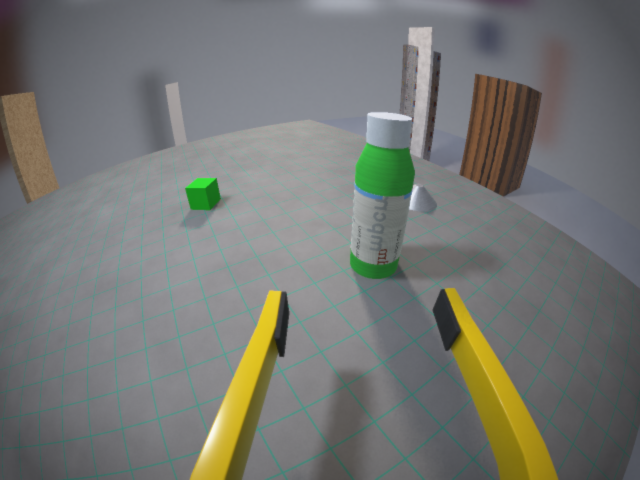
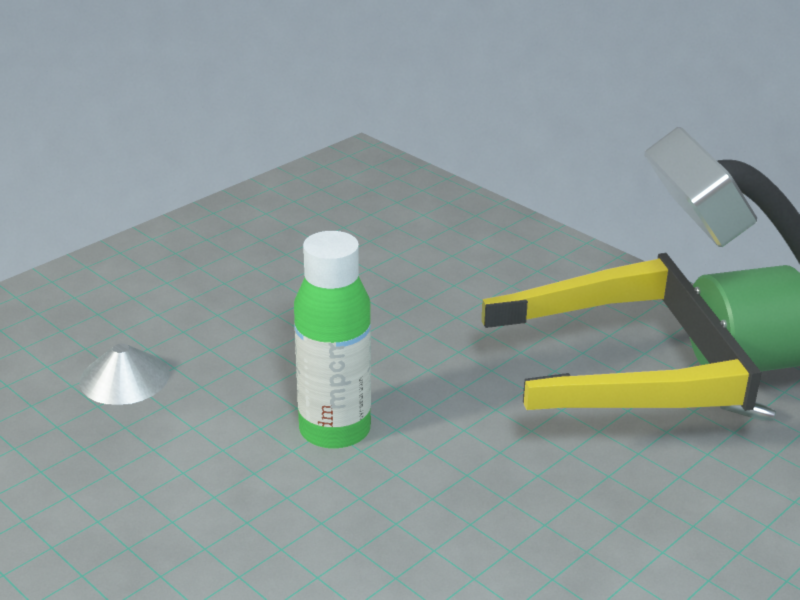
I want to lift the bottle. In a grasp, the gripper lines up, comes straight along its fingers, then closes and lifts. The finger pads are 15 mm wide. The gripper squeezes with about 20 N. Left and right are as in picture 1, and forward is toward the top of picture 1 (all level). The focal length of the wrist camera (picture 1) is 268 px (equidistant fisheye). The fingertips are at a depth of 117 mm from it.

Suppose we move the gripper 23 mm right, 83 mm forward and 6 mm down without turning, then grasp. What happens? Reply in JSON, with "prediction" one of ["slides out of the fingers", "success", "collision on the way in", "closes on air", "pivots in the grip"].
{"prediction": "success"}

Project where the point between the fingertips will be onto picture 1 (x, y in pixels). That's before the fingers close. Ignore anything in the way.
(381, 217)

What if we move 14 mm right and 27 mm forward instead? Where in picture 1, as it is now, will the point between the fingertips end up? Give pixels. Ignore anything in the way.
(385, 263)

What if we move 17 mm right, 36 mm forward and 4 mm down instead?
(385, 257)

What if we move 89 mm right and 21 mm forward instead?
(503, 265)

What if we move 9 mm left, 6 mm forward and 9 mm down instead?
(344, 305)

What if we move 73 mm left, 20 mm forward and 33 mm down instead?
(233, 311)

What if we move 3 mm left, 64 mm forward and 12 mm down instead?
(346, 240)
